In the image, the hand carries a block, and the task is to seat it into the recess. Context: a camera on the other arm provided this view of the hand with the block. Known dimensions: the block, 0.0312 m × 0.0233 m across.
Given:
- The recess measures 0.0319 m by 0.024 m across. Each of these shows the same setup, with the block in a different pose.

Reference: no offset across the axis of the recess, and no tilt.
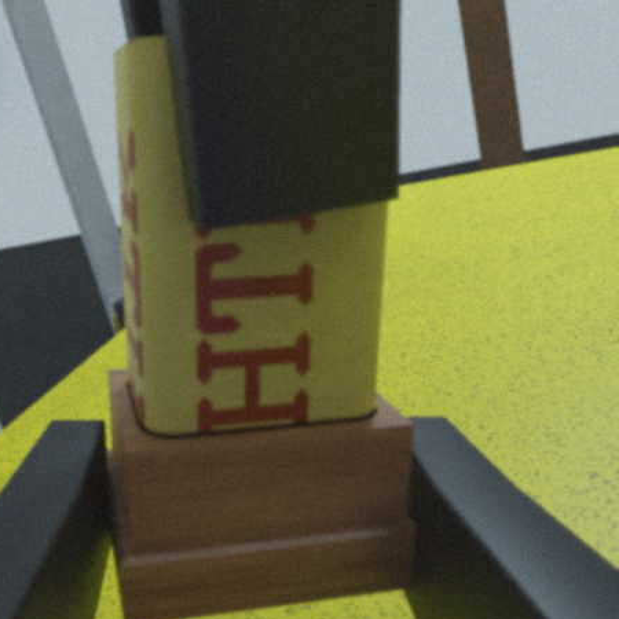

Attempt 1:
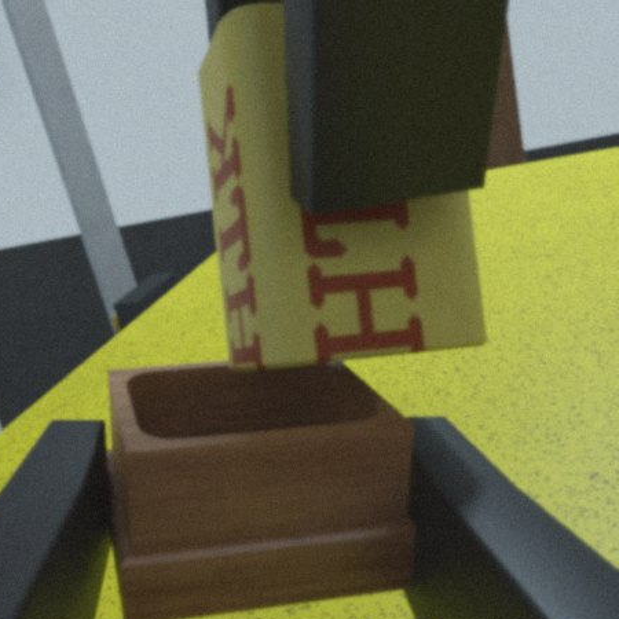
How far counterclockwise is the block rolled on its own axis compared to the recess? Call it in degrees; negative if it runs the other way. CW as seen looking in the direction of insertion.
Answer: 0
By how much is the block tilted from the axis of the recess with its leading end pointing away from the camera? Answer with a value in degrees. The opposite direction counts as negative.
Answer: -20
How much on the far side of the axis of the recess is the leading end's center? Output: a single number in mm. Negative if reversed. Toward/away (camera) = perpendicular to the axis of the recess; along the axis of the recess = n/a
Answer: +4
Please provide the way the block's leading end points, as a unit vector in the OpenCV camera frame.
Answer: [0.10, 0.99, -0.05]

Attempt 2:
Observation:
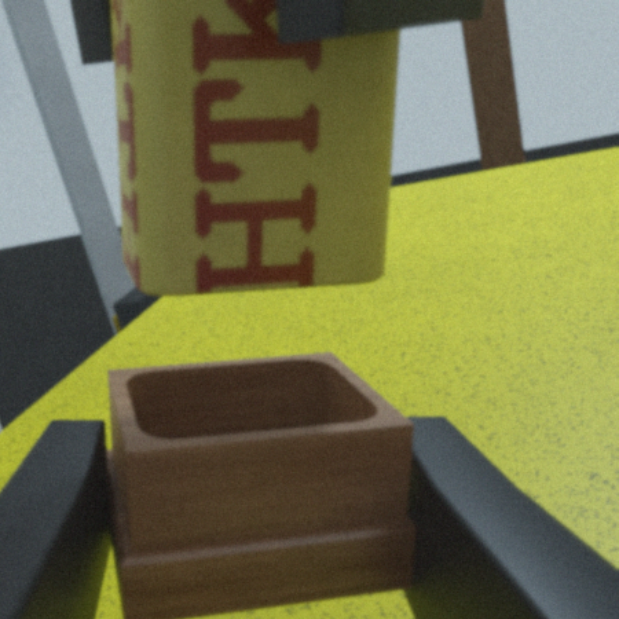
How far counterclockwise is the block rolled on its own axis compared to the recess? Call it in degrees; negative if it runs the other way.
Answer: 0
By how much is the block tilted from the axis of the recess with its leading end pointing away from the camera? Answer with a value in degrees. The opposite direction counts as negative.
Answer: 0
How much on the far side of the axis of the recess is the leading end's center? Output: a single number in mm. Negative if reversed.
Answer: 0
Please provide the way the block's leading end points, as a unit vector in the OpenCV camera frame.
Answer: [0.02, 0.95, 0.31]

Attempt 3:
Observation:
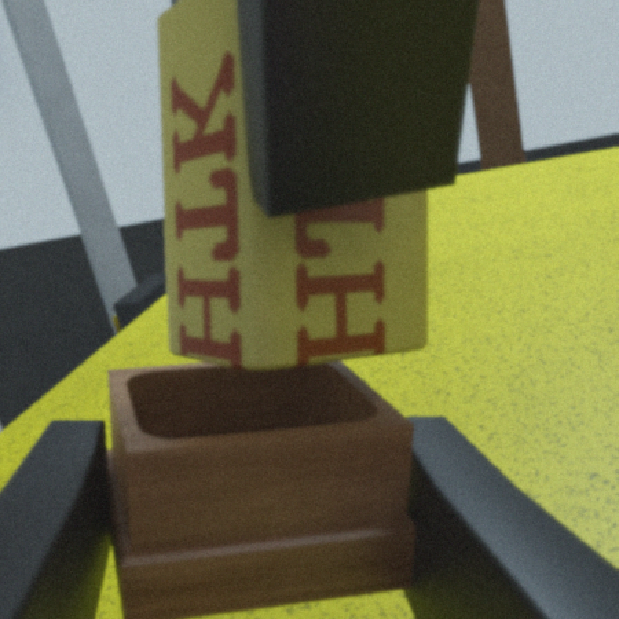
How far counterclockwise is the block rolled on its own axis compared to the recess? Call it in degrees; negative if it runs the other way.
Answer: +20
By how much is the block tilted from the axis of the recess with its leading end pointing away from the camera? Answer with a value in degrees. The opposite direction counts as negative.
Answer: -12
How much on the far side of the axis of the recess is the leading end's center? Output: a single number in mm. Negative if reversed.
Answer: +2
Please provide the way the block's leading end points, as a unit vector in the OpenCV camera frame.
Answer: [0.04, 0.99, 0.11]

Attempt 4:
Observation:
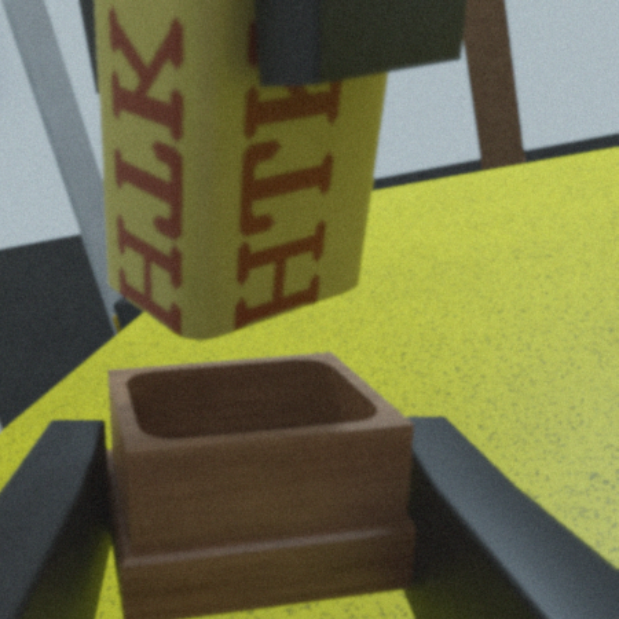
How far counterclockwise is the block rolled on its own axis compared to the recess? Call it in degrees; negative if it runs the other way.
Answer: +24
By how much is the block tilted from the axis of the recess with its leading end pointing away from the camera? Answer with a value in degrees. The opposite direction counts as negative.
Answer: +12
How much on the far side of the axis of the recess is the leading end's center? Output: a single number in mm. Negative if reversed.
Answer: +6
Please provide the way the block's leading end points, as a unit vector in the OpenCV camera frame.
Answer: [0.00, 0.87, 0.50]

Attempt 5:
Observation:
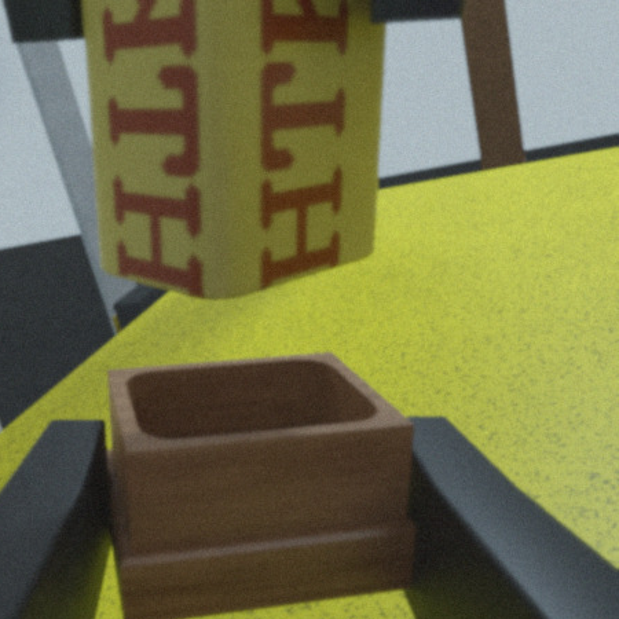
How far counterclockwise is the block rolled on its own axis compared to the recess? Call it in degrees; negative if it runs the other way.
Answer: +32
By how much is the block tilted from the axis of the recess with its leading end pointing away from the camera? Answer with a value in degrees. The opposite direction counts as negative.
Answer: +1
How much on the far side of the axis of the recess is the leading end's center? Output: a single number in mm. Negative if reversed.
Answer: -3
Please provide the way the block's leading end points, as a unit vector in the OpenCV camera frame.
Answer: [0.04, 0.94, 0.33]

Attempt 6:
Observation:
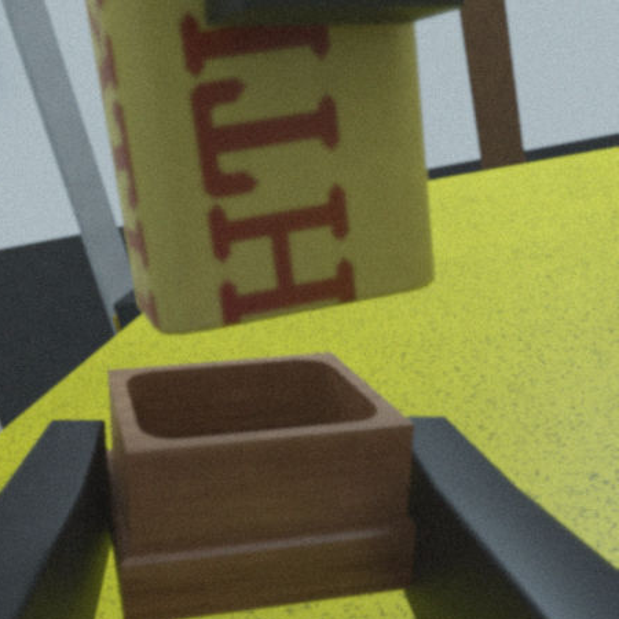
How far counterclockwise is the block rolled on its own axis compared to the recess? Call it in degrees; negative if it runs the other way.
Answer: 0
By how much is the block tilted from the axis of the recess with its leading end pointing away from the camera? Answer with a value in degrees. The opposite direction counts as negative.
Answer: -4
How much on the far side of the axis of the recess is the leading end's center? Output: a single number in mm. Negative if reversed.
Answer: -11
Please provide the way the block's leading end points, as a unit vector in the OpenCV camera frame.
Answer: [0.16, 0.96, 0.22]

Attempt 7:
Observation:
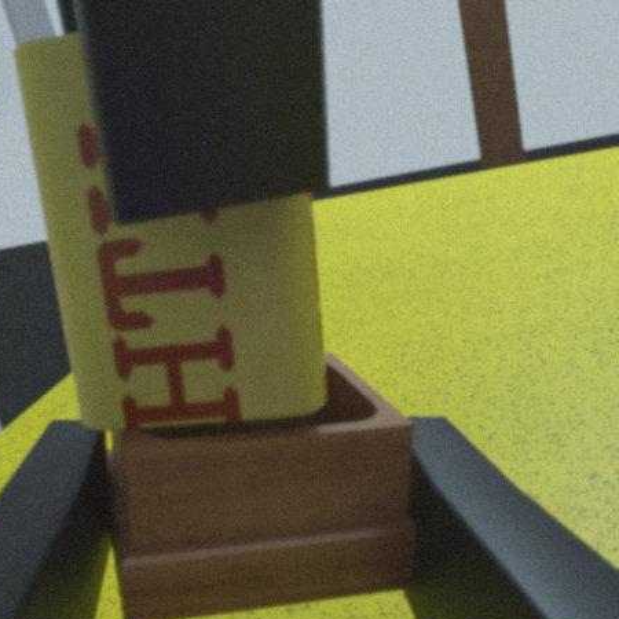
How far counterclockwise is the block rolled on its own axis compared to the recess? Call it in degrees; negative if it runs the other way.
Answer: -16
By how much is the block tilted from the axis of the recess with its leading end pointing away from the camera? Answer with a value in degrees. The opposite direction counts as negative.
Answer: 0
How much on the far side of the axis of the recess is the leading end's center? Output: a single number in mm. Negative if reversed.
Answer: -3
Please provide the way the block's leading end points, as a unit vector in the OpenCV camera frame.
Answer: [0.13, 0.95, 0.29]
